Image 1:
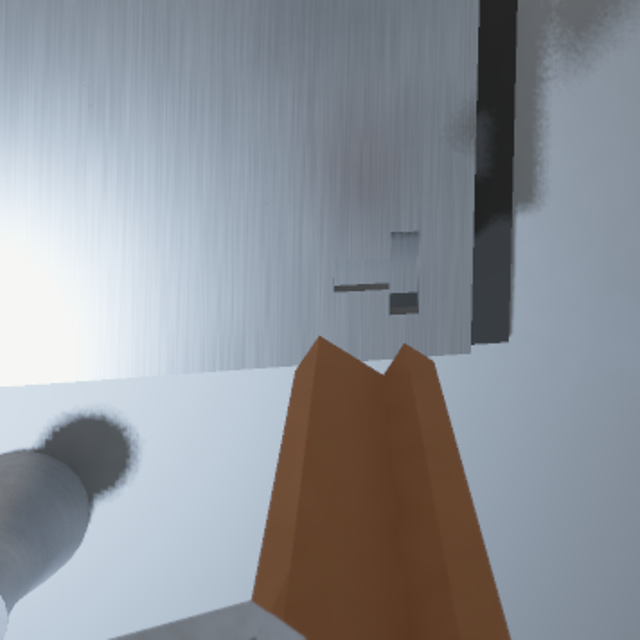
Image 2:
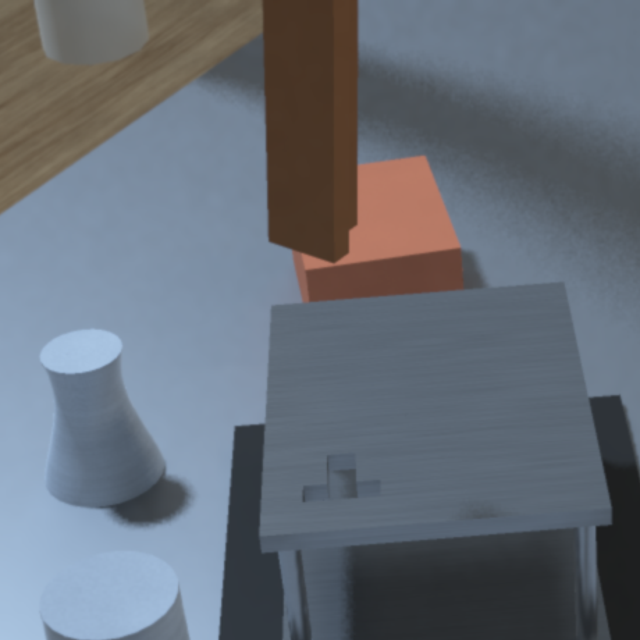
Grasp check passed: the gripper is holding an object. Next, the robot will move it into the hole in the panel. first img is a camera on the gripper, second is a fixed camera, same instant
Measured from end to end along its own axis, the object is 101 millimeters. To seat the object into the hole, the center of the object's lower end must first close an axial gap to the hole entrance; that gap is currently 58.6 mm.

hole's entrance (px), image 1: [377, 274]
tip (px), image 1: [354, 382]
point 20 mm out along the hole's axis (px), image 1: [379, 306]
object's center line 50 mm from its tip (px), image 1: [355, 541]
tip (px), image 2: [323, 236]
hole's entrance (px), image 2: [341, 476]
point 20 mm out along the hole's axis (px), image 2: [333, 402]
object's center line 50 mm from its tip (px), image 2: [322, 11]
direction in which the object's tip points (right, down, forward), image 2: [-0.02, 0.84, 0.54]
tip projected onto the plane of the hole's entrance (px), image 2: [349, 463]
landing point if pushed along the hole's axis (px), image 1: [354, 267]
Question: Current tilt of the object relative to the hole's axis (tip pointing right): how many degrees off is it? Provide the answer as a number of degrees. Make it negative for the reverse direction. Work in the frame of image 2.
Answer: -5
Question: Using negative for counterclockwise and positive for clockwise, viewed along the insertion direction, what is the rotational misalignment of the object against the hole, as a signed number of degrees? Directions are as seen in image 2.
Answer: +34°
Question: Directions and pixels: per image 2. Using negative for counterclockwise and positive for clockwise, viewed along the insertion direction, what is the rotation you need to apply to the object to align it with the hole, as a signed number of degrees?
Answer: -34°
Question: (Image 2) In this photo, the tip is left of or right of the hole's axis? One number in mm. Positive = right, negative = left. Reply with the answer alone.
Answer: 2.0
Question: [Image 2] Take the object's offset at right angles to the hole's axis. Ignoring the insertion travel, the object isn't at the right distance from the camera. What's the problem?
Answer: It's too far from the camera.
